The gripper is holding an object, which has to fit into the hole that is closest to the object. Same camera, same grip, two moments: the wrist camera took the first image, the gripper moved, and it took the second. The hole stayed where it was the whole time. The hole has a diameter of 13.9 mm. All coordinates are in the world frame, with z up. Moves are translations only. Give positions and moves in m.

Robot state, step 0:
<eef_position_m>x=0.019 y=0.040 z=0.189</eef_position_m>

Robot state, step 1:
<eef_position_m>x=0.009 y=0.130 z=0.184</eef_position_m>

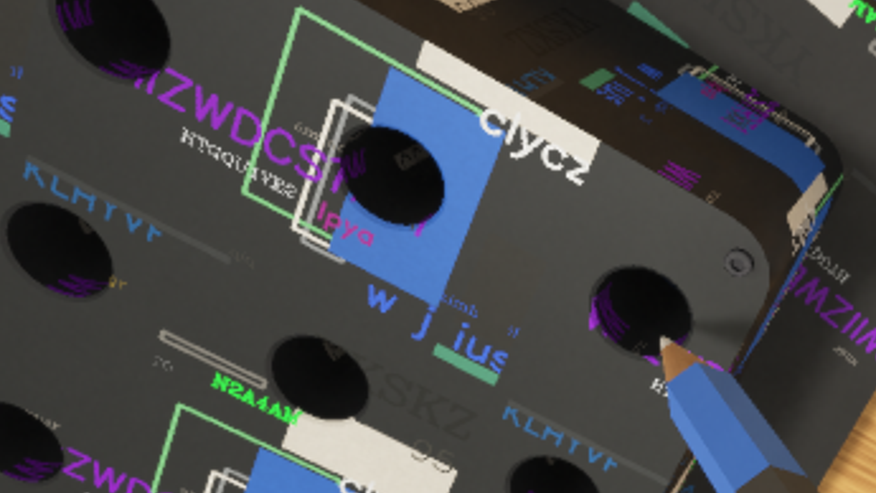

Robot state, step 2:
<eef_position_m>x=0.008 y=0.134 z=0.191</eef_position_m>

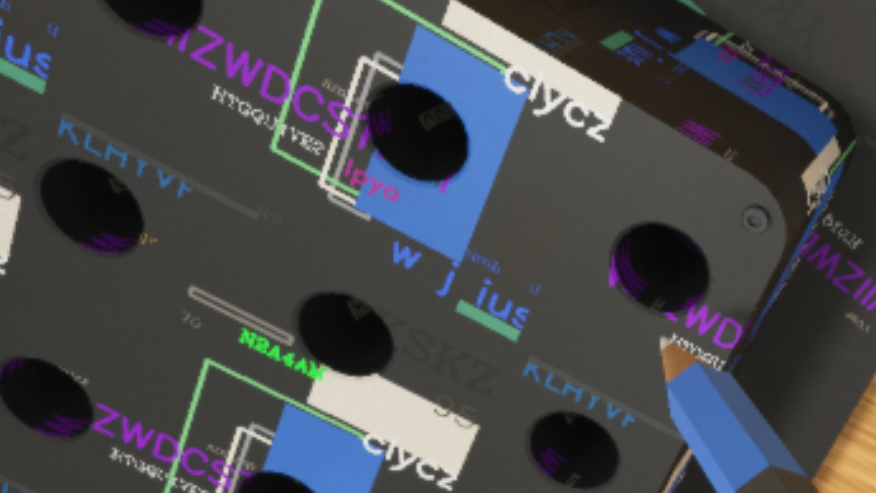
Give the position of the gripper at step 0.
x=0.019 y=0.040 z=0.189
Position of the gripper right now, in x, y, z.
x=0.008 y=0.134 z=0.191
